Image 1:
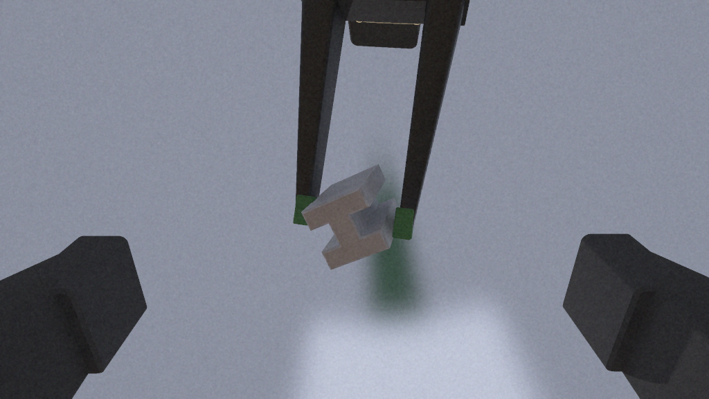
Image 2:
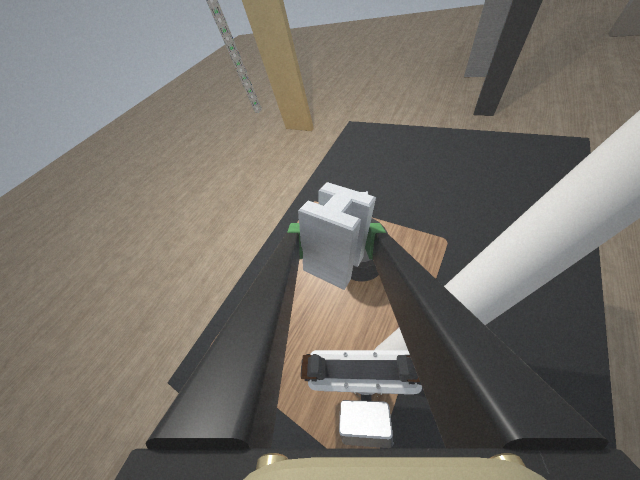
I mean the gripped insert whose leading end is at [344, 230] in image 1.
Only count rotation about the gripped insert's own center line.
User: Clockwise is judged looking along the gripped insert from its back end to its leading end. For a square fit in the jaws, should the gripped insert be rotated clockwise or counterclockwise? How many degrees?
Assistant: Counterclockwise, 30 deg
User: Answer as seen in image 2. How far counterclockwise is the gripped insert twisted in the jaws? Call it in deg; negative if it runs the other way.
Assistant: -30
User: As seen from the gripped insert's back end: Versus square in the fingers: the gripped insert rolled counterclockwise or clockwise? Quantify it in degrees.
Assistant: Clockwise, 30 deg
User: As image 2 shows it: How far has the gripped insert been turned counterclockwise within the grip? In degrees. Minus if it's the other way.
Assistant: -30
